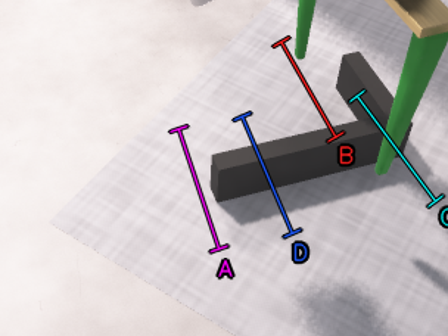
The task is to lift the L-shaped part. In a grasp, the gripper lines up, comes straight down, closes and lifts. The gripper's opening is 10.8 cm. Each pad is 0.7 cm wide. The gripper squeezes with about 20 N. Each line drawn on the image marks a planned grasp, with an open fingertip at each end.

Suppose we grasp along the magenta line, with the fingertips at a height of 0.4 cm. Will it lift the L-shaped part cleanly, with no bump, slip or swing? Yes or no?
No
